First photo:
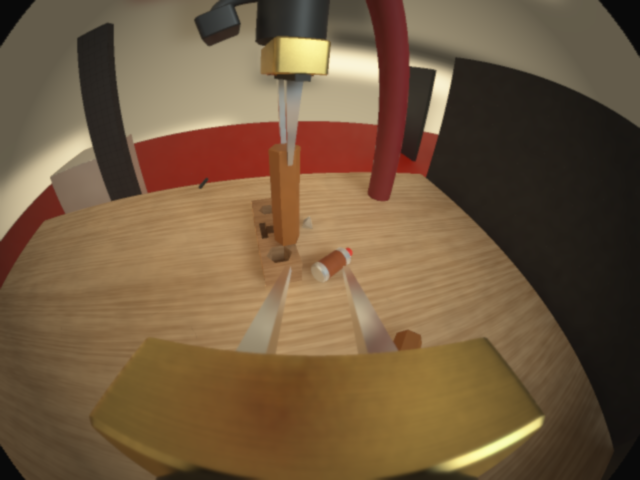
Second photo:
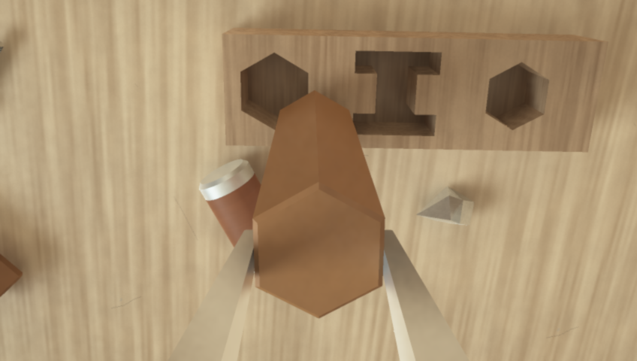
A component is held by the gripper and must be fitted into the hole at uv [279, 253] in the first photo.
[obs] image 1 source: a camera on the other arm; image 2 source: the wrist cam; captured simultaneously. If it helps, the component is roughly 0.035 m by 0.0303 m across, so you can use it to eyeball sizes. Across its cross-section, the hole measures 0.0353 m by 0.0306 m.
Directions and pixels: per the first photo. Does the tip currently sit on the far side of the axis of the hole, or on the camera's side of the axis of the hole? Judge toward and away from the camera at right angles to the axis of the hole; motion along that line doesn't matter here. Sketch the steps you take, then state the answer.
Tip at [287, 238], hole at [279, 253]
Gap along the axis ≈ 8.8 mm
Pushed straight in, it lands at [287, 243]
Its miss has a component of 10.3 px away from the camera
Scale that way ≈ 0.5 px/mm
Offset = 10.3 / 0.5 = 20.6 mm
Final answer: Far side
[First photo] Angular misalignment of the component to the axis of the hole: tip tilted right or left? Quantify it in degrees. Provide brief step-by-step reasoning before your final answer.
Tip at [287, 238]
50 mm back along its center line: [285, 207]
If it were straight, that would be at [286, 207]
The difference has a component of 0.8 px left
At about 0.8 px/mm, that's 0.8 / 0.8 = 1.0 mm
Its tail end leans asin(1.0 / 50) = 1° that way, so its tip points right
Final answer: 1° right
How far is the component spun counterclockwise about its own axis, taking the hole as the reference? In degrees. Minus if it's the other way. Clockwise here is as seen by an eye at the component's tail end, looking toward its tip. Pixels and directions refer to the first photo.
1
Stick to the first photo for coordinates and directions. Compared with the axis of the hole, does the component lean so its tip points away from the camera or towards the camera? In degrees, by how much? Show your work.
If it were straight, the component would be seen about 50° from end-on
It's seen about 50° from end-on
Its tail end leans 50 - 50 = 0°
Final answer: 0°
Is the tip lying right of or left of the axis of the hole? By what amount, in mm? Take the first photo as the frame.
11.1 mm right
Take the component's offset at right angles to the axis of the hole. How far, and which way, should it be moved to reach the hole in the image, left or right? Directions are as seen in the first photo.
11.1 mm left
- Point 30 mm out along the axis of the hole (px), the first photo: [278, 236]
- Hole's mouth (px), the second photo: [274, 92]
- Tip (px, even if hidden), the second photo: [314, 128]
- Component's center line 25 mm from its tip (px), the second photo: [315, 142]
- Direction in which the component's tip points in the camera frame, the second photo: [-0.01, -0.31, 0.95]
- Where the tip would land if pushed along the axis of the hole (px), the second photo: [314, 124]
